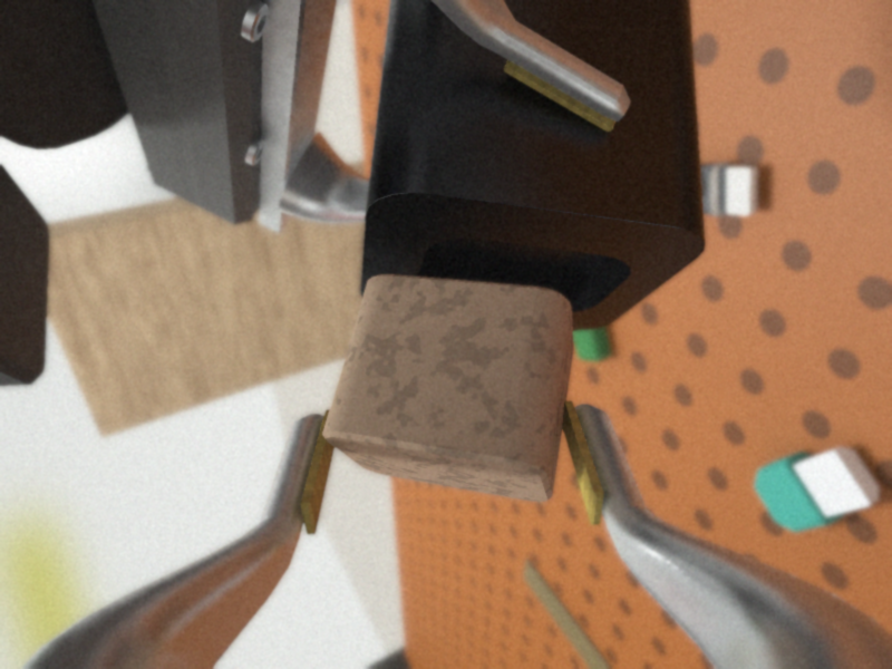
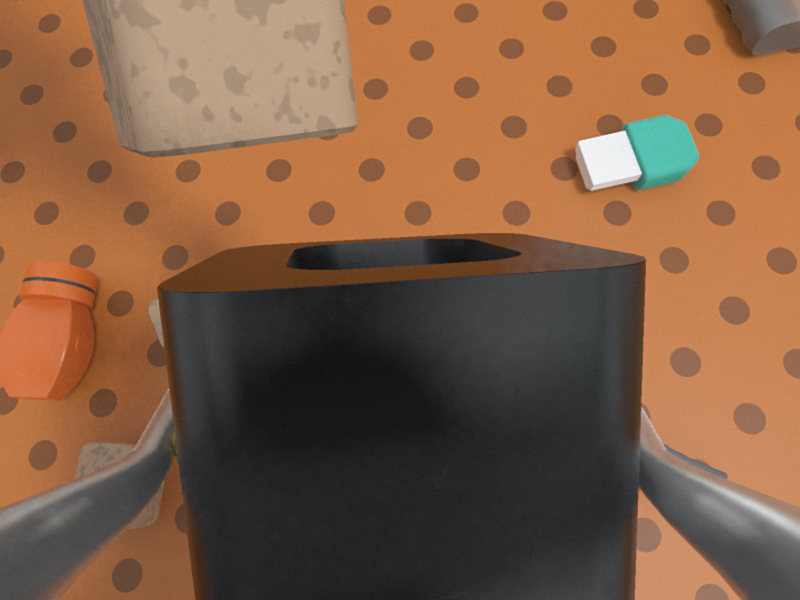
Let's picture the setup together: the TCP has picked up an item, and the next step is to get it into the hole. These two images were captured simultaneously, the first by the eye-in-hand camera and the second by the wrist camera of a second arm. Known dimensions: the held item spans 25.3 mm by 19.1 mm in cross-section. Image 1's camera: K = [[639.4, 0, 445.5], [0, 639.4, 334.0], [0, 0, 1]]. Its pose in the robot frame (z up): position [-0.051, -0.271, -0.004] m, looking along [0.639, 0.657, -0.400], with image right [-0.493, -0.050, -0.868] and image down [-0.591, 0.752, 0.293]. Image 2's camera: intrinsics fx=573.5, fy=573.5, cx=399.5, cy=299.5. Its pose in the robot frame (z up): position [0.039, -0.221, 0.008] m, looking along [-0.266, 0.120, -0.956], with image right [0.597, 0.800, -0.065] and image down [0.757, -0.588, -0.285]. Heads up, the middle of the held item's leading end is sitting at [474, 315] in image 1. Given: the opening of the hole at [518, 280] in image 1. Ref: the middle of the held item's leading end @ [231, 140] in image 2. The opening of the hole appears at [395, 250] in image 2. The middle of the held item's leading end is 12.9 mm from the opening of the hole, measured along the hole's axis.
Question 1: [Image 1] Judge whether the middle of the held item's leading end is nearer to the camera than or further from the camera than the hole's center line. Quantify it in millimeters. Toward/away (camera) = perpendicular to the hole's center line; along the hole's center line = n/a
nearer, 18.9 mm

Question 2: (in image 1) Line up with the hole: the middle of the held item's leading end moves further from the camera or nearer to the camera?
further
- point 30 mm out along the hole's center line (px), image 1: [511, 468]

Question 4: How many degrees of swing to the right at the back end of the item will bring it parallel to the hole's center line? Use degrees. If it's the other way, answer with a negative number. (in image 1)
8

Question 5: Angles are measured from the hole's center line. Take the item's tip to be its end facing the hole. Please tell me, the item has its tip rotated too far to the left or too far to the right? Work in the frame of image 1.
Too far to the right.

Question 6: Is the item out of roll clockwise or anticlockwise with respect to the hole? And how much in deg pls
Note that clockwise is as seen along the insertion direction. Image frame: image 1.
anticlockwise, 22°

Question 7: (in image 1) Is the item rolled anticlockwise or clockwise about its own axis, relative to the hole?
anticlockwise
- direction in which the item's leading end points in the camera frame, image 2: [0.10, 0.94, 0.34]
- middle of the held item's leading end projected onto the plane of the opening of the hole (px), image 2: [243, 268]

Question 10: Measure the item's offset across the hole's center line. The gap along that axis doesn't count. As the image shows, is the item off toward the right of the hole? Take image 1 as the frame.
No

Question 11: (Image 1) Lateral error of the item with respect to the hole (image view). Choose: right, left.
Left
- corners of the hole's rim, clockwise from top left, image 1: [430, 232], [647, 260], [584, 316], [411, 296]

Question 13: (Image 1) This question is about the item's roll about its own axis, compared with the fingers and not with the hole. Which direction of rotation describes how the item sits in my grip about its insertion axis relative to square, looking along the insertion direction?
Counterclockwise
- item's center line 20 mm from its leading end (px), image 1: [441, 467]
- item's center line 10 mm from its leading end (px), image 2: [210, 31]
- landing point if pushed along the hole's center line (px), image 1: [479, 224]

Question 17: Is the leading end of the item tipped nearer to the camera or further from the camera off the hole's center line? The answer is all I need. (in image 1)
further

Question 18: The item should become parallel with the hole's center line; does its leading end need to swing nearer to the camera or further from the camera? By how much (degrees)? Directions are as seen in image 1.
nearer, 6°
